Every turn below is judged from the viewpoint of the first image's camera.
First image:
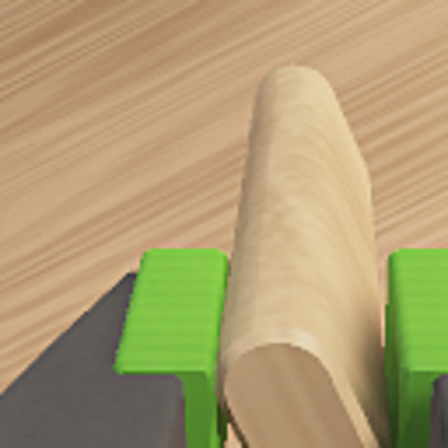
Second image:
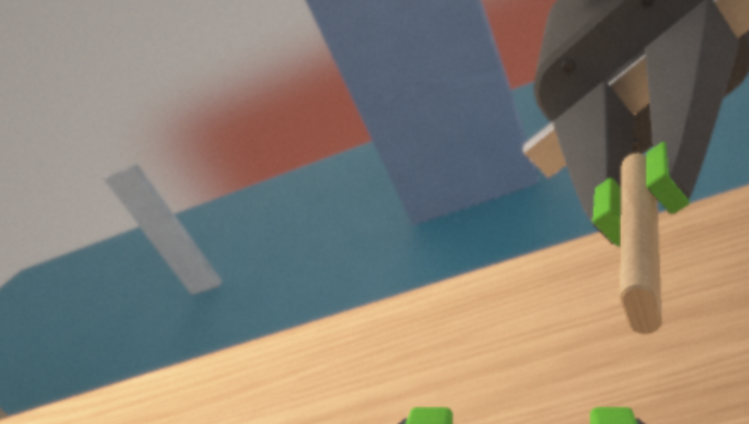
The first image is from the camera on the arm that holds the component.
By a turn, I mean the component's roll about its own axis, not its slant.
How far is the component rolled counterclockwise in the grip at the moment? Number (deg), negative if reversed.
23.0
